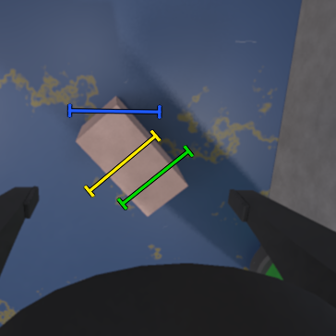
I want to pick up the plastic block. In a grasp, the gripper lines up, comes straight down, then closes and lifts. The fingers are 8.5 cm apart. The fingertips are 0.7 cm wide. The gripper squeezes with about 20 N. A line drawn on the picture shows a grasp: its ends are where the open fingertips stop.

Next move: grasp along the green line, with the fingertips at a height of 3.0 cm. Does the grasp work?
Yes.
